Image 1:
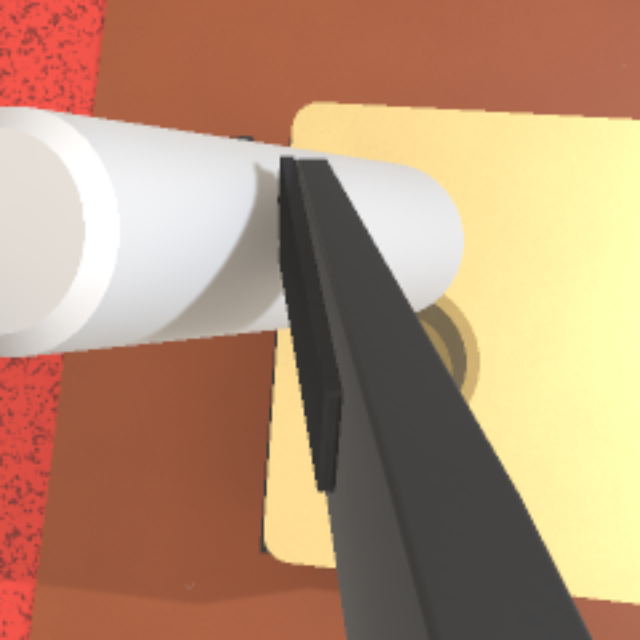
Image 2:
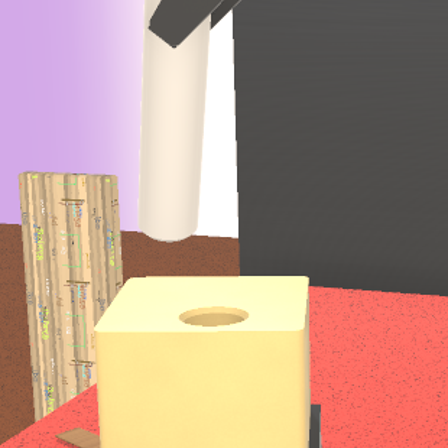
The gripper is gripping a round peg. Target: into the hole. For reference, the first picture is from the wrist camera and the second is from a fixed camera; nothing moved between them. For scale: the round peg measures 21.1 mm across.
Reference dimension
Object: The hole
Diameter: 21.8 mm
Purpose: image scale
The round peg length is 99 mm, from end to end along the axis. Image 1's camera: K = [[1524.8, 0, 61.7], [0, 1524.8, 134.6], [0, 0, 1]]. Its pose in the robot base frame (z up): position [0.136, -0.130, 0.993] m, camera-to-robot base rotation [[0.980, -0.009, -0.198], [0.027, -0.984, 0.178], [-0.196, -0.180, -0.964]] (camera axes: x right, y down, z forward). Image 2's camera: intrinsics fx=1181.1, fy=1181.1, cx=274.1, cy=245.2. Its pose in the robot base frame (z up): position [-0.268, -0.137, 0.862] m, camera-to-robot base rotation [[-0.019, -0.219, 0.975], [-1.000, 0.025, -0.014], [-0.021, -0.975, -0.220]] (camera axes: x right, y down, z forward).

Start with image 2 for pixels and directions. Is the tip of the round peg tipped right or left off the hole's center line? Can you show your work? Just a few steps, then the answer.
Tip at (167, 228)
50 mm back along its center line: (173, 99)
If it were straight, that would be at (161, 85)
The difference has a component of 12.0 px right
At about 2.99 px/mm, that's 12.0 / 2.99 = 4.0 mm
Its top leans asin(4.0 / 50) = 5° that way, so its tip points left
Answer: Left
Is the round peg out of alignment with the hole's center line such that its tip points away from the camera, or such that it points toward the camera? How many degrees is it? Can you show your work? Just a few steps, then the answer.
If it were straight, the round peg would be seen about 78° from end-on
It's seen about 58° from end-on
Its top leans 78 - 58 = 20° toward the camera, so its tip points away from the camera
Answer: Away, 20°
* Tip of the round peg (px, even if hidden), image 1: (392, 239)
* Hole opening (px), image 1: (395, 359)
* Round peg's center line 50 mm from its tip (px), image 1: (242, 236)
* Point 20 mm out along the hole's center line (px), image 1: (397, 354)
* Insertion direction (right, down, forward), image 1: [0.20, 0.18, 0.96]
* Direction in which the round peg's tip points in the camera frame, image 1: [0.52, 0.07, 0.85]
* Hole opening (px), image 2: (213, 316)
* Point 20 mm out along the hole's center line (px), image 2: (212, 261)
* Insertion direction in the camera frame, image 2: [0.02, 0.98, 0.22]
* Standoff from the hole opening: 32.6 mm
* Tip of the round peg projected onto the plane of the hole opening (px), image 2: (171, 317)
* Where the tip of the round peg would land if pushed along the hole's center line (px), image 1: (389, 263)
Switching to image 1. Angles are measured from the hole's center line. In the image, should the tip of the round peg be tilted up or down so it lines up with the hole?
down
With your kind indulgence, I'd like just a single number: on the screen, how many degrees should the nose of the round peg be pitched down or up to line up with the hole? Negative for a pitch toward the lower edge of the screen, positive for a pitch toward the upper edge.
-5°
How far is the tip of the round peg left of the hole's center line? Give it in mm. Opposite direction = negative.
0.3
